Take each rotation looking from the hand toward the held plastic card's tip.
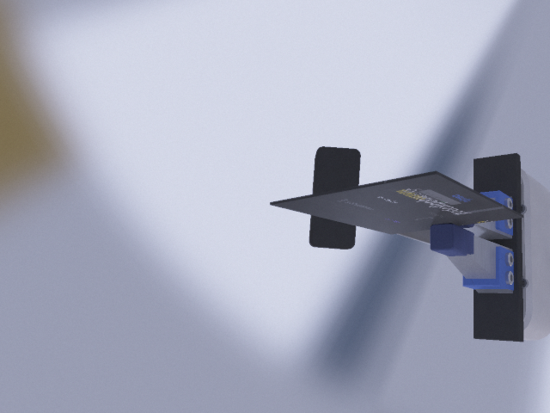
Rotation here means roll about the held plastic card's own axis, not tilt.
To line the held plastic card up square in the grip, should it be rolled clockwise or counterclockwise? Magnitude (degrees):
counterclockwise, 4°
